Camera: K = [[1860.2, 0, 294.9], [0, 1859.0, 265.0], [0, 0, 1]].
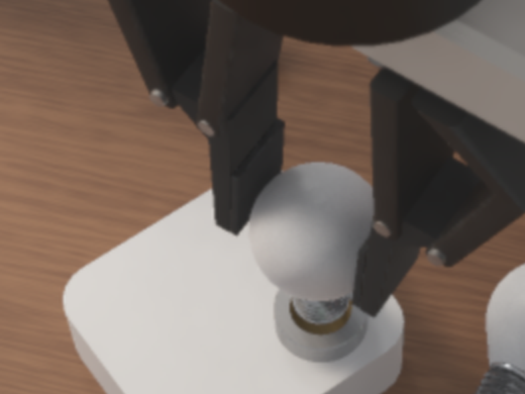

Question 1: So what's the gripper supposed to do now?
It's lined up and straight, so push it straight in.
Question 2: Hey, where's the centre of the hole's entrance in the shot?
[320, 307]
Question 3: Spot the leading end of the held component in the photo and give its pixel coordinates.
[321, 299]
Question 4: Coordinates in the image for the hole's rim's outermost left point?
[289, 308]
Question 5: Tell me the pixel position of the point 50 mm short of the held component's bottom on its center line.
[317, 210]
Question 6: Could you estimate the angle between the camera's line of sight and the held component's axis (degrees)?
28 deg
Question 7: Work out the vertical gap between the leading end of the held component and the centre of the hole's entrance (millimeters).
4.1 mm
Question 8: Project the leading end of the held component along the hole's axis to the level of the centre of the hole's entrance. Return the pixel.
[321, 306]
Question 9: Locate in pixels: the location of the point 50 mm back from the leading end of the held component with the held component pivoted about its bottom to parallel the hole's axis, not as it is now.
[317, 210]
